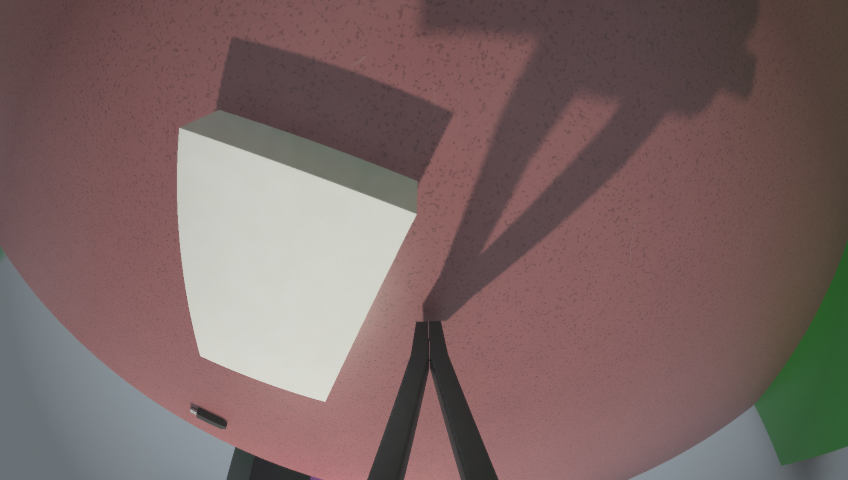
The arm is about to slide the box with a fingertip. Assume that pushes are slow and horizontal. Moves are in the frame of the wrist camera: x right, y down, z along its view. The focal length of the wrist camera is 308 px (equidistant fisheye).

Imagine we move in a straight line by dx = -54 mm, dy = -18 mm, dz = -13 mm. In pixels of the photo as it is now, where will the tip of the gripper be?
(300, 292)

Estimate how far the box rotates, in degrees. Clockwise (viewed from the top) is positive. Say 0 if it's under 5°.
0

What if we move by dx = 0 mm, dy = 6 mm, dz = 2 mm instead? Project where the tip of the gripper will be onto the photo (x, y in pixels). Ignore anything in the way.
(428, 340)

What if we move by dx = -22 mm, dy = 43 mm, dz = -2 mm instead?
(383, 413)
